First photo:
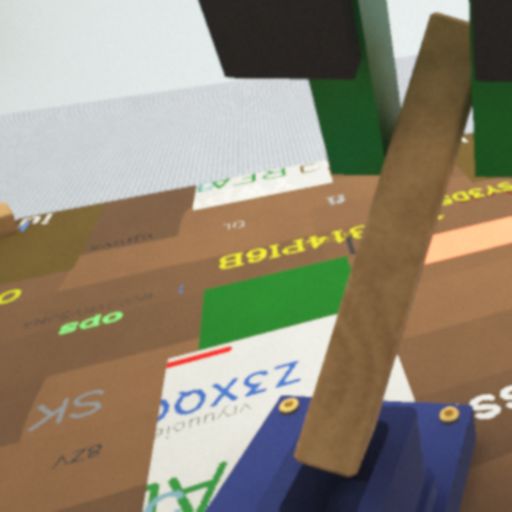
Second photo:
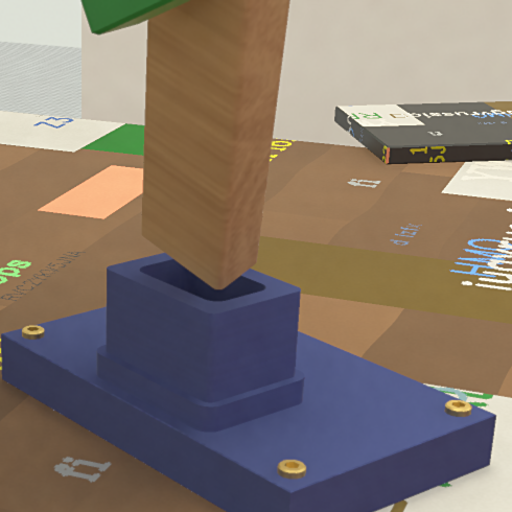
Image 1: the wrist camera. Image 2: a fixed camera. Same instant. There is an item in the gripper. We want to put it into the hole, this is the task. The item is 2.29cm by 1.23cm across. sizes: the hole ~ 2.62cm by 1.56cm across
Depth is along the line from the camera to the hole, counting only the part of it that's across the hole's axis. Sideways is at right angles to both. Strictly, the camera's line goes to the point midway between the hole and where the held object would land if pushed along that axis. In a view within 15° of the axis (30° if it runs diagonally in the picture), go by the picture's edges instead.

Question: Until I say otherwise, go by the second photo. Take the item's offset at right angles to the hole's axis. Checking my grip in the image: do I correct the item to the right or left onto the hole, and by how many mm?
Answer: Right, 1 mm
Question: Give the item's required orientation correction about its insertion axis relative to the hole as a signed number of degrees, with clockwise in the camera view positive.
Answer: 7°
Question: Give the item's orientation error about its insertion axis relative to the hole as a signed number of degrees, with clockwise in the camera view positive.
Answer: -7°
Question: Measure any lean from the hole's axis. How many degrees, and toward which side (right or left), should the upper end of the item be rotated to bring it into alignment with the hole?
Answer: 2° to the left
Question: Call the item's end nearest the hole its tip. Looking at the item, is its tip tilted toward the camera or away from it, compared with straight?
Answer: away
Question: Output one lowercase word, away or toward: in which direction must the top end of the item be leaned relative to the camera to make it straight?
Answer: away
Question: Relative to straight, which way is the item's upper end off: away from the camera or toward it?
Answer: Its upper end is off toward the camera.
